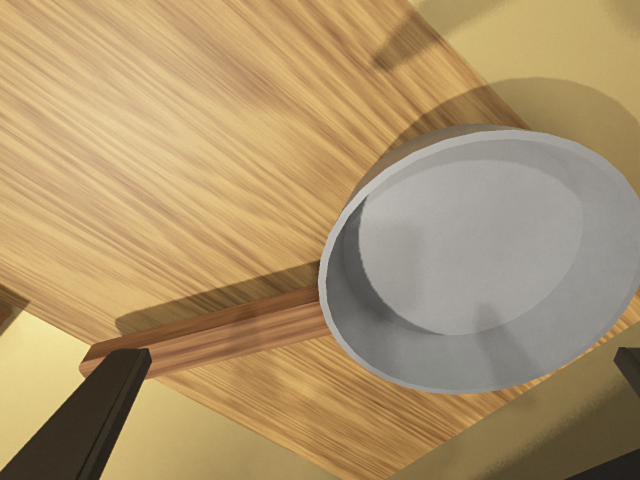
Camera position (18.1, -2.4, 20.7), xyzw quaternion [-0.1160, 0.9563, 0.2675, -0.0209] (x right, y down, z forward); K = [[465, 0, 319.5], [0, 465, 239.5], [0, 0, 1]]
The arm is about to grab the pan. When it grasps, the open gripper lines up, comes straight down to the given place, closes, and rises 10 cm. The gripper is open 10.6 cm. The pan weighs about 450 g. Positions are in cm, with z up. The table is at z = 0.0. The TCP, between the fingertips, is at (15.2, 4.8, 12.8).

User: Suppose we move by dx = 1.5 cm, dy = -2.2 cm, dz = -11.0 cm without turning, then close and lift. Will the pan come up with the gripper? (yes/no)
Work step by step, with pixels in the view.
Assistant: Open fingertips: (206, 113) and (468, 108)
Their height above the table: 1.9 cm
Way in: clear.
Between the pads: nothing. They close 0.2 cm to the side of it.
Answer: no
